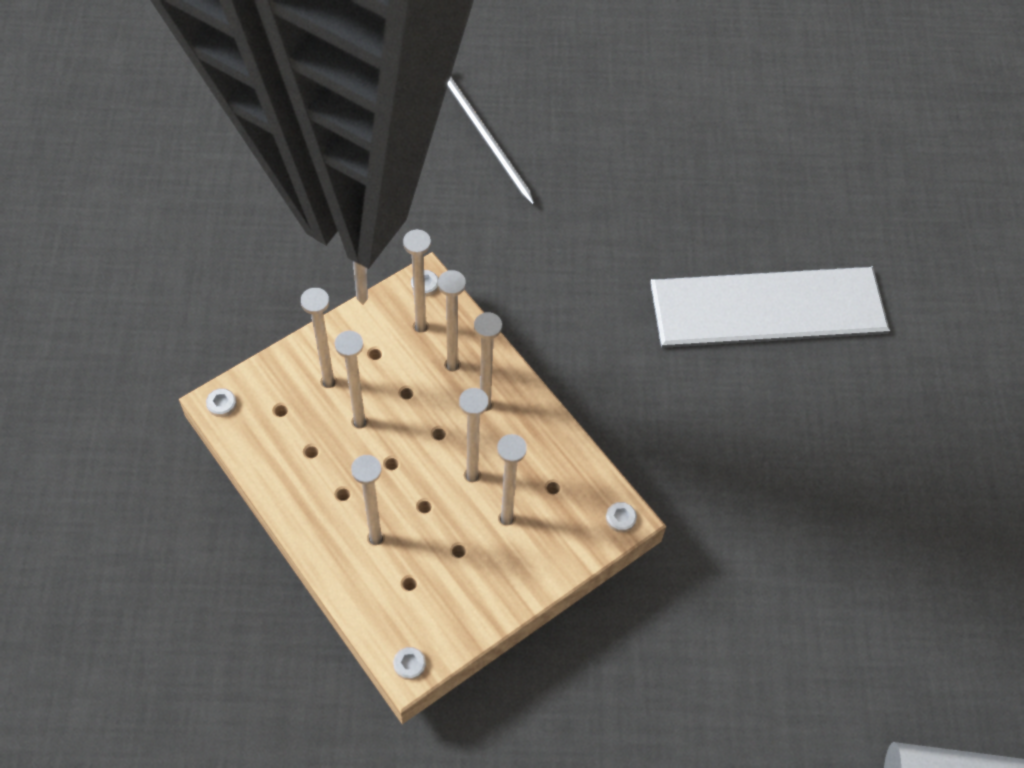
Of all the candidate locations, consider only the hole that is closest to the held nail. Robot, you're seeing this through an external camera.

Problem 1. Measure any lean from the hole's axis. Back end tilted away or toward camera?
toward

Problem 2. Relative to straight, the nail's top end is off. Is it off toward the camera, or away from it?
toward

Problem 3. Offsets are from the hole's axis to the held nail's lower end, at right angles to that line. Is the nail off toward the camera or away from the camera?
away from the camera

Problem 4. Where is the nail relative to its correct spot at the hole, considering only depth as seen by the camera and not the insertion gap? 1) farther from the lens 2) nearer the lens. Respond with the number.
1

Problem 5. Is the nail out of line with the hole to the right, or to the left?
left

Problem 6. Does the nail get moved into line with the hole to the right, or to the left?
right
